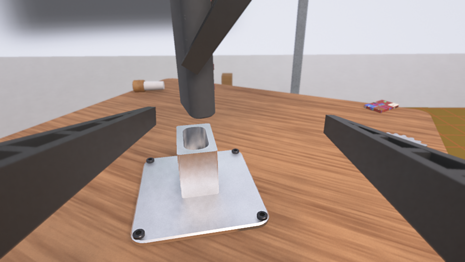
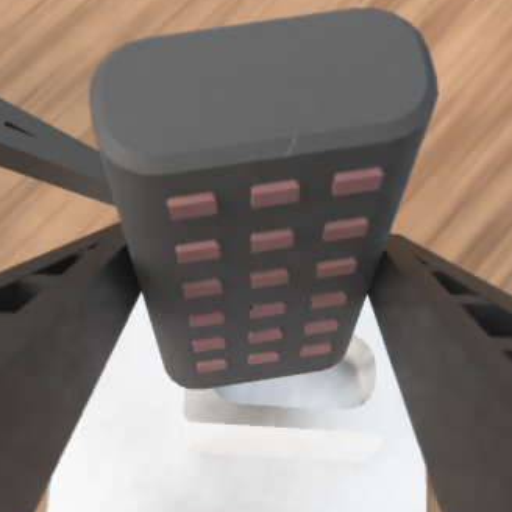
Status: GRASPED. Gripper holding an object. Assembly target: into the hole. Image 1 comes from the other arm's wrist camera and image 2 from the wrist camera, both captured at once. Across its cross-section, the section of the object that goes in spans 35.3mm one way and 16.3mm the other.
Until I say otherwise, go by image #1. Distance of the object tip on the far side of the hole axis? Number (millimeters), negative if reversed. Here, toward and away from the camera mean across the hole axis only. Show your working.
Image #1: tip at (197, 108), hole at (195, 137)
Image #2: tip at (254, 340), hole at (291, 367)
Let g be the gap along the axis, d the offset away from image #1's camera, and s the offset to the right in image #1
s ≈ 2.8 mm
In image #1 it looks 18.6 mm out along the axis: 0.89 g + 0.45 d = 18.6
In image #2 it looks -8.2 mm across the axis (right is positive): 0.98 d + 0.21 s = -8.2
Solving: g = 25.4 mm, d = -9.0 mm
So: -9.0
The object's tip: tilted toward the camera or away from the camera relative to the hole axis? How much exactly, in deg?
2° away
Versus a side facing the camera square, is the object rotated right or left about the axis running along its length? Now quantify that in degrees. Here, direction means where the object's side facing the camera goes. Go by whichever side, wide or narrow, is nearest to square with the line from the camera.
15° right
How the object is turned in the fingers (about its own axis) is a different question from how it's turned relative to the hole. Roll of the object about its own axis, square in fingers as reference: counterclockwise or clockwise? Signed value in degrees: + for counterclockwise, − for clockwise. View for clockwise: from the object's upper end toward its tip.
12
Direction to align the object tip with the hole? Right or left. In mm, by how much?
2.8 mm left
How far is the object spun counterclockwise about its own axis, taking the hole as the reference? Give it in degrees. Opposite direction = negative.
12
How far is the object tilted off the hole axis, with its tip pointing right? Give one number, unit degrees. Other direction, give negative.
0
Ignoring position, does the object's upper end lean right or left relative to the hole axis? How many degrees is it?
0°
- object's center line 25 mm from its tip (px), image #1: (194, 70)
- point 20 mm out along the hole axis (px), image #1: (193, 111)
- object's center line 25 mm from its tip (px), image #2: (255, 294)
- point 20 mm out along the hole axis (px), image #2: (300, 339)
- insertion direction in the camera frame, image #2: [-0.01, 0.35, 0.94]
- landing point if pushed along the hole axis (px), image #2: (249, 375)
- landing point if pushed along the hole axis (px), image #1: (199, 142)
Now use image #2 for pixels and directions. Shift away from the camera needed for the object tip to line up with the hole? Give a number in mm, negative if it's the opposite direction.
4.0
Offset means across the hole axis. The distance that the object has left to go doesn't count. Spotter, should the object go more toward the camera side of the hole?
No
